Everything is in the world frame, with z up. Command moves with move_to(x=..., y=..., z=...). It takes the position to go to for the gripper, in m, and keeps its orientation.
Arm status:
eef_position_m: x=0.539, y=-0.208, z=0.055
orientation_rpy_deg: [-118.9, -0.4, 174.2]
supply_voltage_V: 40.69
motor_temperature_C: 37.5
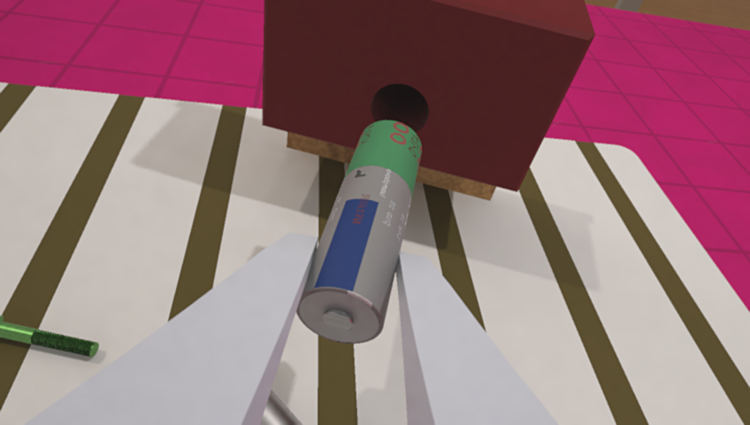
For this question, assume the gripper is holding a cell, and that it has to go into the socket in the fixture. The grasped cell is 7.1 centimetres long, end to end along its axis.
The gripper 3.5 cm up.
move_to(x=0.539, y=-0.208, z=0.090)
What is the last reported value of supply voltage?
40.69 V
